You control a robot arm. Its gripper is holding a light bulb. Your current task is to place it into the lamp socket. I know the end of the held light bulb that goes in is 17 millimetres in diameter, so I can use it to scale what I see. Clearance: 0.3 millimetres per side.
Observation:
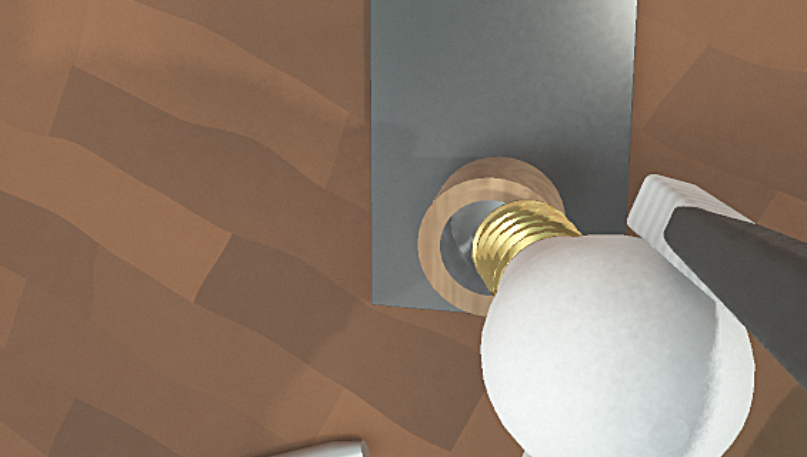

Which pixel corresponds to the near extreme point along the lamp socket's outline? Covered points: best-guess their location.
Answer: (499, 201)
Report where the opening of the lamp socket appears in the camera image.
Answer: (490, 248)
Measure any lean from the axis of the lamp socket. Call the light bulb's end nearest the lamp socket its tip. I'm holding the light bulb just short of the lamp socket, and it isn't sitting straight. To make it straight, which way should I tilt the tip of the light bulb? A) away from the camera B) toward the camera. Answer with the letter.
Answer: A
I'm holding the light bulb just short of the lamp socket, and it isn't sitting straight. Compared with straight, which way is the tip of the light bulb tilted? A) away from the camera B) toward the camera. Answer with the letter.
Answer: B
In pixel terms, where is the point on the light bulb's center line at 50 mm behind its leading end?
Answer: (661, 425)
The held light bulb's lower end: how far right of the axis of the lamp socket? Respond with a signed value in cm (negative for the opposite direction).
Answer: 0.5
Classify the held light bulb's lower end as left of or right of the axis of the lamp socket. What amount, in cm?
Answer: right, 0.5 cm
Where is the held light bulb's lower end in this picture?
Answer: (520, 244)
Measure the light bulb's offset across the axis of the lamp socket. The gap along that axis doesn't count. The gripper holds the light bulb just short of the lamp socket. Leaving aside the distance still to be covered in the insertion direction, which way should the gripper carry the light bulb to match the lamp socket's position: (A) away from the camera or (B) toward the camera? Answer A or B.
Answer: A
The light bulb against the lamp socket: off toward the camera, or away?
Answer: toward the camera
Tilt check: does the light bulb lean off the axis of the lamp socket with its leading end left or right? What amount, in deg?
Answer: left, 20°
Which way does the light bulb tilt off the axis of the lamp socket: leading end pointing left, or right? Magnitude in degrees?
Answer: left, 20°
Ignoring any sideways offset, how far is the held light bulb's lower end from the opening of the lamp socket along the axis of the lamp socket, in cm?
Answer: 0.7 cm
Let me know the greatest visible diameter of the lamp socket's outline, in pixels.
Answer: 103 px
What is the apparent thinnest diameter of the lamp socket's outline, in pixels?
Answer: 94 px
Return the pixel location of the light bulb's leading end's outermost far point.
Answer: (510, 285)
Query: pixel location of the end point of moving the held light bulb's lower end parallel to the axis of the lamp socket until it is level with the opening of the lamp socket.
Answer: (522, 234)
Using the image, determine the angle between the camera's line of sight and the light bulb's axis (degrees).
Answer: 29°
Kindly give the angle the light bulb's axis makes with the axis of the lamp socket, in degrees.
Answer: 21°
